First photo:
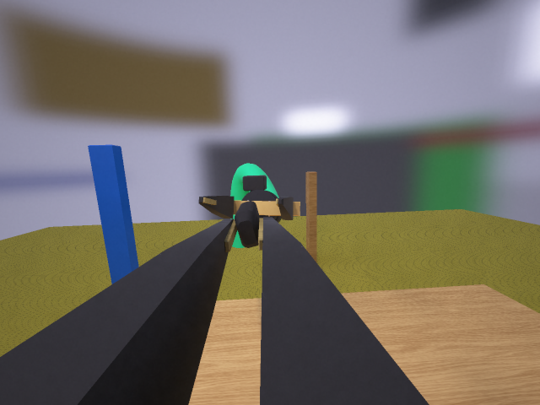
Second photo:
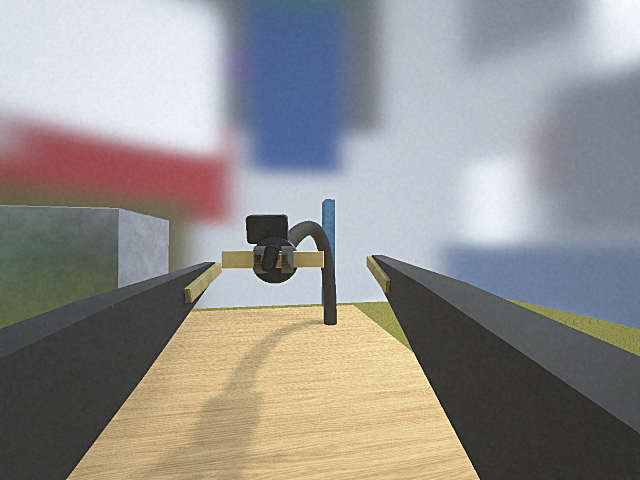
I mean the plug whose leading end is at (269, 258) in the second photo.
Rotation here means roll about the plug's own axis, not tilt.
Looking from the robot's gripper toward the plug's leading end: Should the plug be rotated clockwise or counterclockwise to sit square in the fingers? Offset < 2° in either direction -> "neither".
clockwise
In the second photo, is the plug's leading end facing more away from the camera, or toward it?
toward
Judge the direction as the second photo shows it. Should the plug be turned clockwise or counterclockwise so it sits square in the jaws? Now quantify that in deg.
12.3° counterclockwise
